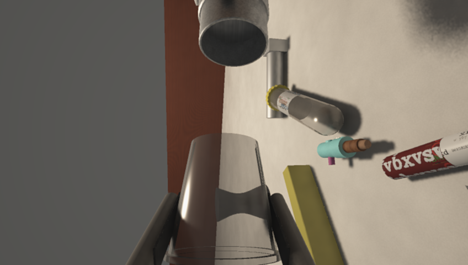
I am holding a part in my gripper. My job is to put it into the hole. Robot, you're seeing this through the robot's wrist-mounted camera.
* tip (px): x=225, y=144
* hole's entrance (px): x=233, y=45
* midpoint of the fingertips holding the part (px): x=224, y=201
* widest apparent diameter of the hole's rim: 65 px
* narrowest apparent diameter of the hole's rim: 46 px
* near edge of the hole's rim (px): x=234, y=19
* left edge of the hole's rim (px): x=201, y=45
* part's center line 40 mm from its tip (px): x=223, y=242
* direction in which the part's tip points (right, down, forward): [0.00, -0.93, 0.36]
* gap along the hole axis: 58 mm
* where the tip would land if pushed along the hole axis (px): x=226, y=43
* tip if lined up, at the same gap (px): x=233, y=145
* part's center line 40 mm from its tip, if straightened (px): x=223, y=242
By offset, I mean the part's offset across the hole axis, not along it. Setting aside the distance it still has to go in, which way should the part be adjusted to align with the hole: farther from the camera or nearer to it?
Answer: Farther
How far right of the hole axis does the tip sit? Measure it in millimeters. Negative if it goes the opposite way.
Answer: -4
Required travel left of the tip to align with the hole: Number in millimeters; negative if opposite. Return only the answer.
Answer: -4
